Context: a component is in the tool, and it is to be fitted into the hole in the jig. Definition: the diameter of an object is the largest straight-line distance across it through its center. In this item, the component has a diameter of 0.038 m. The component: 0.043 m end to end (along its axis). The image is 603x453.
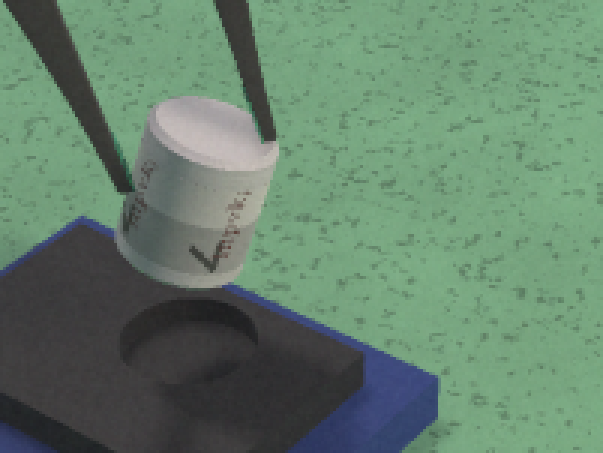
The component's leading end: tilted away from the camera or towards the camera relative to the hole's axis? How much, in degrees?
3° towards

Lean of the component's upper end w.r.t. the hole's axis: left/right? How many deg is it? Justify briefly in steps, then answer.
Leading end at (177, 255)
30 mm back along its center line: (203, 168)
If it were straight, that would be at (169, 168)
The difference has a component of 34.1 px right
At about 3.56 px/mm, that's 34.1 / 3.56 = 9.6 mm
Its upper end leans asin(9.6 / 30) = 19° that way, so its leading end points left
=> 19° right

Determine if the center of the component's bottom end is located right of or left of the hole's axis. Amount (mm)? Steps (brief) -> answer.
Leading end at (177, 255), hole at (188, 340)
Gap along the axis ≈ 32.3 mm
Pushed straight in, it lands at (185, 342)
Its miss has a component of 2.9 px left
Scale that way ≈ 3.34 px/mm
Offset = 2.9 / 3.34 = 0.9 mm
=> 0.9 mm left

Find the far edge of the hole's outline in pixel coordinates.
(184, 298)

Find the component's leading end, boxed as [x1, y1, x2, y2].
[120, 222, 233, 289]

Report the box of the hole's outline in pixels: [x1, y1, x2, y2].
[118, 297, 257, 384]

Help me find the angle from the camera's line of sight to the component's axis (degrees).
59

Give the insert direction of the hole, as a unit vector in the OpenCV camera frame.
[0.01, 0.77, 0.64]

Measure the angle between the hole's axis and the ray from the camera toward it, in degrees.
52

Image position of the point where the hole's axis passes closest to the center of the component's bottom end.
(180, 253)

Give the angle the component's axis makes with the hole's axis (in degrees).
19
